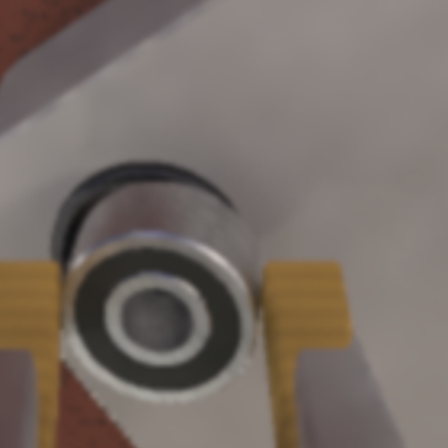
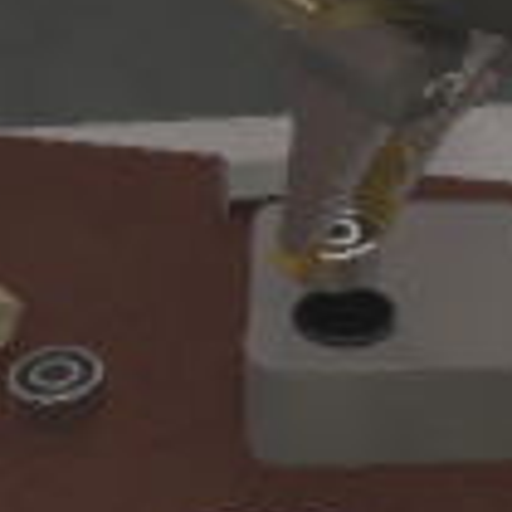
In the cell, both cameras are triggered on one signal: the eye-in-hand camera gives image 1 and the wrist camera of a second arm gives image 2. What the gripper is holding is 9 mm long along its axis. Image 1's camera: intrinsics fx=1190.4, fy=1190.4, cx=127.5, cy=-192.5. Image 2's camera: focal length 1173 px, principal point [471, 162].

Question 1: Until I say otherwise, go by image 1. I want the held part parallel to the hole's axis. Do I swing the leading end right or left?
left
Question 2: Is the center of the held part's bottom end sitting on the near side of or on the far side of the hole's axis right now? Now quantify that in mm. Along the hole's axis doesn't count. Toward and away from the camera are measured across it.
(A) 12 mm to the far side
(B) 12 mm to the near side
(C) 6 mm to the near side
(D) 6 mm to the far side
C
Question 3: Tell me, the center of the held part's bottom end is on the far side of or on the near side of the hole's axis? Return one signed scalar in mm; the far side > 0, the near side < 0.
-6
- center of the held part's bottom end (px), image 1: [168, 264]
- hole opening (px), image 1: [148, 261]
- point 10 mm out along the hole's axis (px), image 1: [140, 314]
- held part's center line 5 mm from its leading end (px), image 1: [162, 293]
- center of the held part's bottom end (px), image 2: [334, 265]
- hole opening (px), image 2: [345, 310]
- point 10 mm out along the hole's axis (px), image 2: [347, 272]
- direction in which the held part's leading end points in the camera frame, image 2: [-0.08, 0.87, 0.48]
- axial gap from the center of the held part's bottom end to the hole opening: 9 mm
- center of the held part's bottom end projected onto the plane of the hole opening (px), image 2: [333, 297]
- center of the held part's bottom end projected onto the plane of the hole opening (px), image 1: [173, 221]
